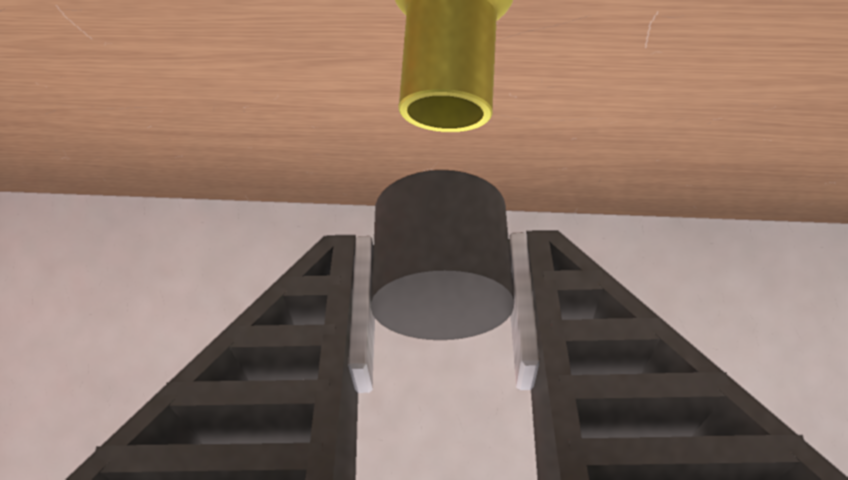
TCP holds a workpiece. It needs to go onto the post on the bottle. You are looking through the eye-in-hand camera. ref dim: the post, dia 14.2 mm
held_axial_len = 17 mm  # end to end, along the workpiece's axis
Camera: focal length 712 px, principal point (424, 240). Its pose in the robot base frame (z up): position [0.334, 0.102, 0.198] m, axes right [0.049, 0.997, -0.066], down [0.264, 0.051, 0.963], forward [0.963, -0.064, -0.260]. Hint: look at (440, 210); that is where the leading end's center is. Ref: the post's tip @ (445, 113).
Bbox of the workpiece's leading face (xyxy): [375, 168, 505, 246]
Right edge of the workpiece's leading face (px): (505, 210)
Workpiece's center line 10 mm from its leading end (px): (441, 267)
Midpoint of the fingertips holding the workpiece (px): (441, 249)
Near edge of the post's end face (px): (446, 91)
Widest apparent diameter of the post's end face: 94 px
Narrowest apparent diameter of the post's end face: 41 px
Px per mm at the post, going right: 6.7
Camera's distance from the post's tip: 10.9 cm
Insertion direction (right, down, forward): [0.07, -0.96, 0.26]
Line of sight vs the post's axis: 65 deg
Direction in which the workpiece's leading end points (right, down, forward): [-0.01, -0.83, 0.56]
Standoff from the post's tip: 14 mm
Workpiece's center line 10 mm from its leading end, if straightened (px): (436, 275)
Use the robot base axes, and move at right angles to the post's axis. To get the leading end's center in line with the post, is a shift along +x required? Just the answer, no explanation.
No
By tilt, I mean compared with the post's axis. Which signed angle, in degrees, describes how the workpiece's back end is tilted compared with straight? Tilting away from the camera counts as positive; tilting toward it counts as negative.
-19°
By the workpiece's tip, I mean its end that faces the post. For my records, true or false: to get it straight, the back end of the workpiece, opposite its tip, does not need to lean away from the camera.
False
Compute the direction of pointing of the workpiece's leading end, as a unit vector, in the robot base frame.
[0.32, -0.08, -0.94]
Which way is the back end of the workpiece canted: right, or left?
It's canted right.
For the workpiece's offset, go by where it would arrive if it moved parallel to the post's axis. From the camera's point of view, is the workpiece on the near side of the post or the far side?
The far side.
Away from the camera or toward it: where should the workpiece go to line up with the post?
Toward it
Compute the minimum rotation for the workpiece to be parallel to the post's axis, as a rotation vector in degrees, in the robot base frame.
[5, 19, 0]
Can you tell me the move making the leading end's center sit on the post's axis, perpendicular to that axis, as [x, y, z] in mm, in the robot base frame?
[-3.3, 0.0, 0.0]
